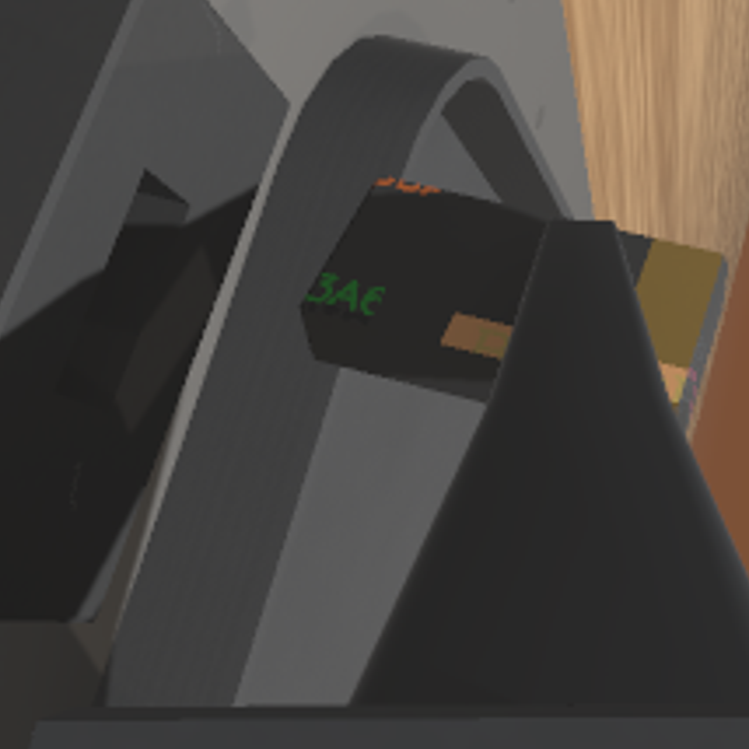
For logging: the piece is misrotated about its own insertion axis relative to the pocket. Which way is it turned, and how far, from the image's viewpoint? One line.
clockwise 25 degrees

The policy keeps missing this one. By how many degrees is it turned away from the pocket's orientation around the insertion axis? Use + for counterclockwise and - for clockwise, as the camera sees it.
-25°

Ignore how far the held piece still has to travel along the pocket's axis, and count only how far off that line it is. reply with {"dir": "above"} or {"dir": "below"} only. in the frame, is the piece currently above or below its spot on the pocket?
{"dir": "above"}

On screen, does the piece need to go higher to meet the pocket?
No

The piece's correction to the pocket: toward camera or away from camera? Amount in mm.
Toward camera, 13.5 mm.
